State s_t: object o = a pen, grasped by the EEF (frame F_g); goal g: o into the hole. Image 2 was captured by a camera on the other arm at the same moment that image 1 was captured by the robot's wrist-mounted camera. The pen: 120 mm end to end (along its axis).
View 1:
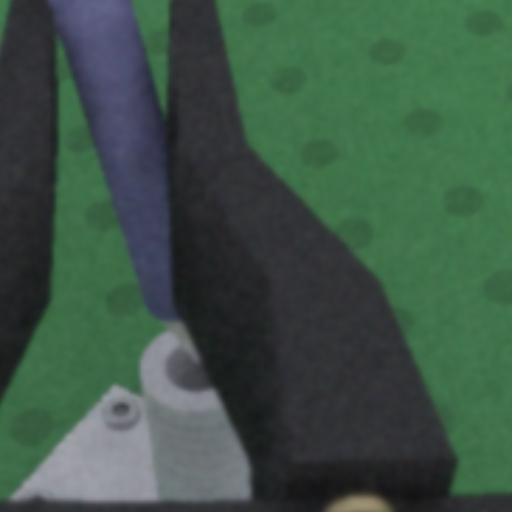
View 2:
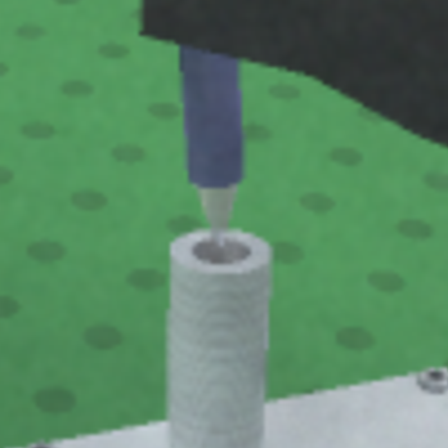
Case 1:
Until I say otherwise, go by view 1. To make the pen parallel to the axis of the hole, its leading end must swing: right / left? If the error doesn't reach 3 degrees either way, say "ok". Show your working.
Leading end at [197, 359]
50 mm back along its center line: [106, 56]
If it were straight, that would be at [165, 48]
The difference has a component of 59.0 px left
At about 9.28 px/mm, that's 59.0 / 9.28 = 6.4 mm
Its back end leans asin(6.4 / 50) = 7° that way, so its leading end points right
Final answer: Left
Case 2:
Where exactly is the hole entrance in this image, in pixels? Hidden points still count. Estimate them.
[198, 365]
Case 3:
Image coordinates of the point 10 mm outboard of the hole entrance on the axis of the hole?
[193, 313]
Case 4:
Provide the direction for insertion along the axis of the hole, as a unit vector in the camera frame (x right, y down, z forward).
[0.10, 0.79, 0.60]
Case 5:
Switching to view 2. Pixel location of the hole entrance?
[220, 251]
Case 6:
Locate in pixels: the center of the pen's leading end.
[219, 244]
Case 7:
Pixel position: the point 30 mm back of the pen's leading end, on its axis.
[209, 65]
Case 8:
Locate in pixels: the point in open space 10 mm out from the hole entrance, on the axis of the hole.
[222, 190]
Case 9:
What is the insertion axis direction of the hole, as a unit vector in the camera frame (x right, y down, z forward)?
[0.08, 0.87, 0.49]
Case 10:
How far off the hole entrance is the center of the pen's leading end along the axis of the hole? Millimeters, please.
1.1 mm
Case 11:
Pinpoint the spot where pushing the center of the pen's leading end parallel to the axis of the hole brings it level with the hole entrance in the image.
[219, 251]
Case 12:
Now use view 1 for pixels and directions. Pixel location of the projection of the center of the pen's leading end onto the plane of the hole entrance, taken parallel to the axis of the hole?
[197, 365]
